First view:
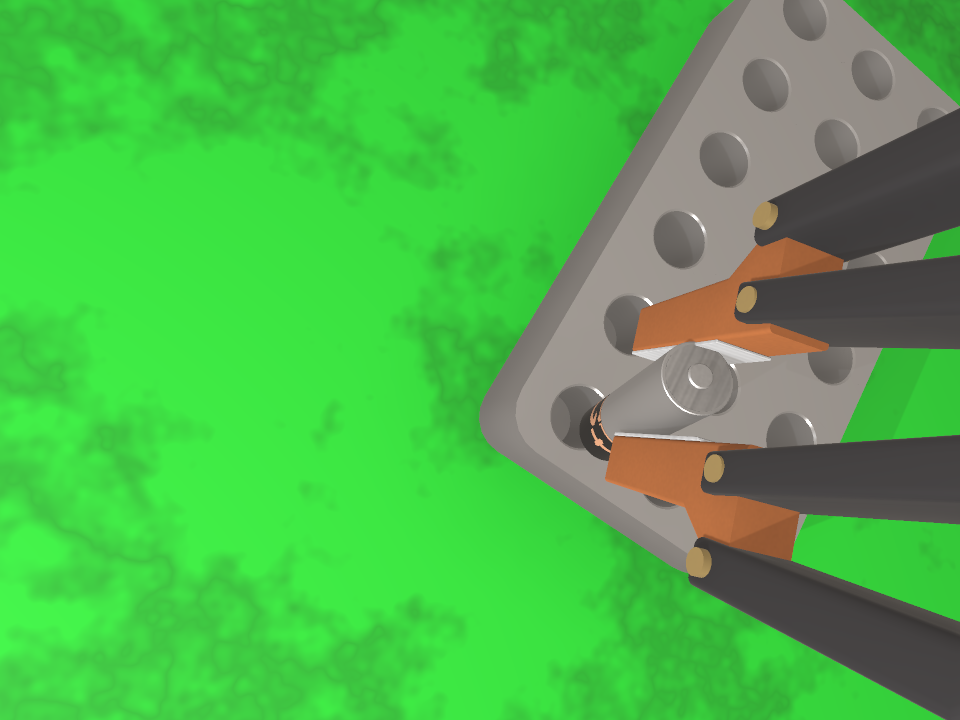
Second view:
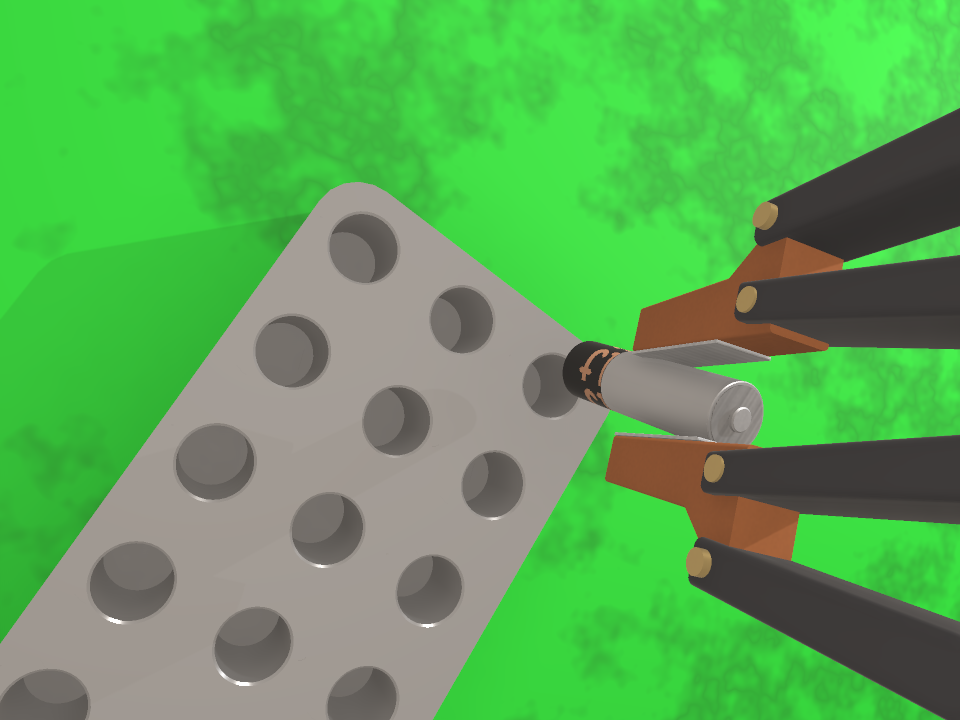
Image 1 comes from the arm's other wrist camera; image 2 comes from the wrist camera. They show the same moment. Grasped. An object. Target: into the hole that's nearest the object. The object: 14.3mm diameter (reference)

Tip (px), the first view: [606, 432]
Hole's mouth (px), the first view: [581, 416]
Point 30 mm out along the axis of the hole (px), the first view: [636, 412]
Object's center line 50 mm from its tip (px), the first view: [698, 377]
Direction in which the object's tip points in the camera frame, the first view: [-0.19, 0.29, 0.94]
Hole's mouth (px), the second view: [553, 386]
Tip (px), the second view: [586, 369]
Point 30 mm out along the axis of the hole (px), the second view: [610, 388]
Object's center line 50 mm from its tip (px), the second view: [737, 418]
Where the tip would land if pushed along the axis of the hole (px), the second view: [556, 369]
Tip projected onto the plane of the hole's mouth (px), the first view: [578, 433]
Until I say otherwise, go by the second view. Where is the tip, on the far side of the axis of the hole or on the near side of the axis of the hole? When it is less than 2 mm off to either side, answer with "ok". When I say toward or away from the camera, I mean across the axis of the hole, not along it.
ok
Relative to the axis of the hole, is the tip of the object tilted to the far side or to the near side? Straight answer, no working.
Near side
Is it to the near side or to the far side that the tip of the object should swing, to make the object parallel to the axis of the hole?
Far side
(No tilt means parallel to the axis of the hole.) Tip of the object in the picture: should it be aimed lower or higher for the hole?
lower
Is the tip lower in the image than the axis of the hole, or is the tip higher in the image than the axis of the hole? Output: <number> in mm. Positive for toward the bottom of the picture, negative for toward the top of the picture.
-4.4
